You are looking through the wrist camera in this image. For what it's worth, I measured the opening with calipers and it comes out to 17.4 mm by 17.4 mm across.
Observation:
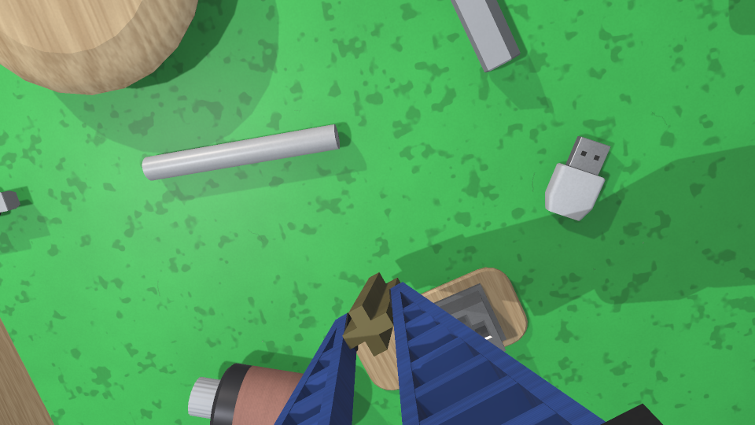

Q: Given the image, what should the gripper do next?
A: Swing the grasped peg's back end 2° right and 8° away from the camera, pivoting on its tip. Roll it 4° clockwise, as seen from its back end. Shift the grasped peg 31.2 mm right and 24.1 mm away from the camera. Then push it straight in.
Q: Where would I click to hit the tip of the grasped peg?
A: (383, 291)
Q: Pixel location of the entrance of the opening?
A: (467, 337)
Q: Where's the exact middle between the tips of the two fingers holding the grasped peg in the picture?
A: (374, 309)
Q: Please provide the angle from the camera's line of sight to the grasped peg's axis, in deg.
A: 16°
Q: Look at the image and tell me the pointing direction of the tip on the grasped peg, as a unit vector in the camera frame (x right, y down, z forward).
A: [0.12, -0.09, 0.99]
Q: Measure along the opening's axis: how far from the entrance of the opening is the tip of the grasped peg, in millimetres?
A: 3.0 mm
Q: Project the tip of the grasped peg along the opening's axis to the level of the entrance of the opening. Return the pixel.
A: (384, 288)
